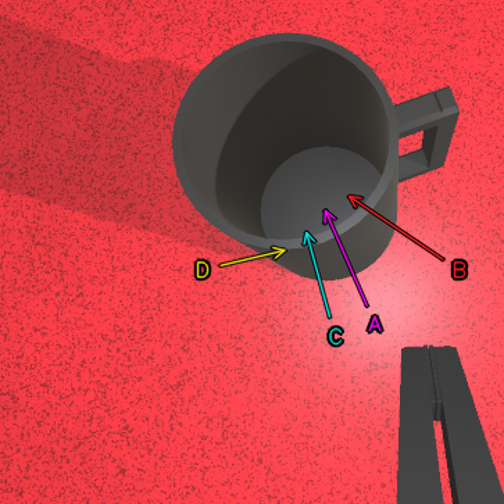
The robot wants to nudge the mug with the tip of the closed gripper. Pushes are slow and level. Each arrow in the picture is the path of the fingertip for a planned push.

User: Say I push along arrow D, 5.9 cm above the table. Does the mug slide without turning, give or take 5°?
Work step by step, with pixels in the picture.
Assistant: The push goes from [220, 265] to [284, 250].
In the picture, it goes mostly right.
The center of mass is at [325, 184]. Projected to the push's height, it's at [316, 165].
The push's line passes below the center of mass.
Pushing right, below the center of mass, turns it counterclockwise.
Answer: No.
